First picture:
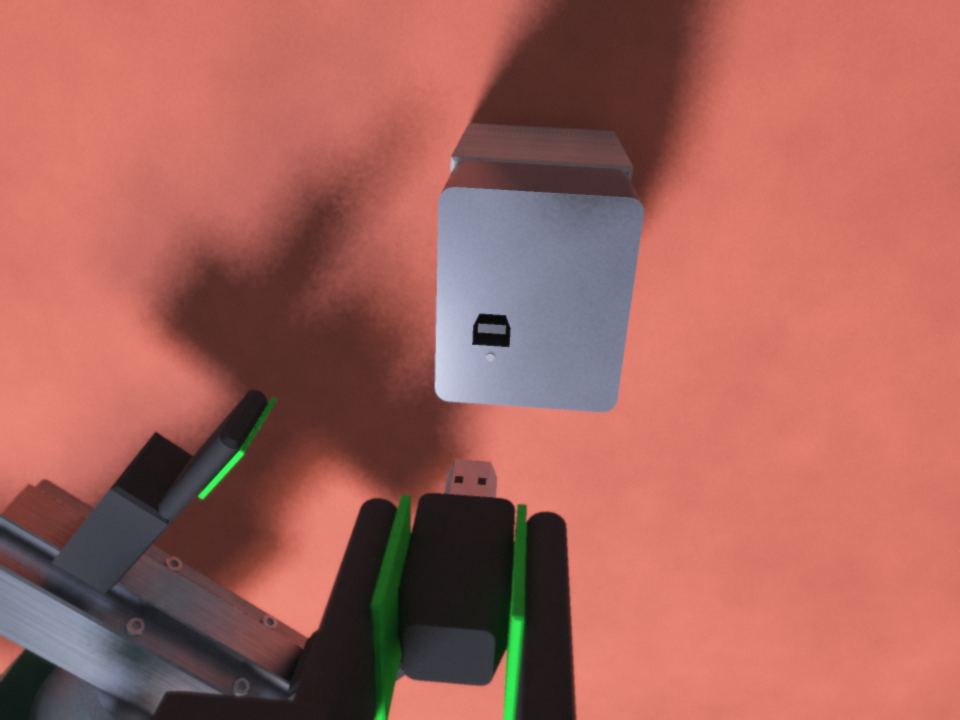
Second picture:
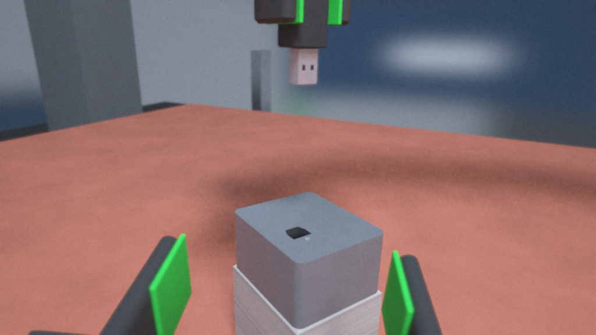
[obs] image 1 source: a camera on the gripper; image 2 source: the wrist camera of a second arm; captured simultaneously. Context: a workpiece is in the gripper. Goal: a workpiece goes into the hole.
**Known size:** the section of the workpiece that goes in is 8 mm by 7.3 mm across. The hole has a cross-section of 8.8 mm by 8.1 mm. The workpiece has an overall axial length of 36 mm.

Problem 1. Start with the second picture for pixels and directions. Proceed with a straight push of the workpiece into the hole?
Yes. It's lined up and straight, so push it straight in.
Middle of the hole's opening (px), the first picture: x=491, y=330
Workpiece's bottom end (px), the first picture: x=472, y=478
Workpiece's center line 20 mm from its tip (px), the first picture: x=461, y=563
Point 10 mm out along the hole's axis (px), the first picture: x=489, y=348
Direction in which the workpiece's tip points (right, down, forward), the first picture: [0.07, -0.44, 0.89]
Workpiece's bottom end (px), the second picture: x=301, y=83
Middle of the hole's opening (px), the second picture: x=297, y=232
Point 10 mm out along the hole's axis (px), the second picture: x=297, y=209
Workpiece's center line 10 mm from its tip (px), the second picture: x=302, y=53
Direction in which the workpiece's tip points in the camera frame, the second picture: [-0.02, 0.94, 0.33]
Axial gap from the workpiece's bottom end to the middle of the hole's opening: 58.6 mm
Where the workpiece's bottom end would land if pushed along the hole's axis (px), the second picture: x=297, y=232
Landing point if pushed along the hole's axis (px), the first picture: x=492, y=330
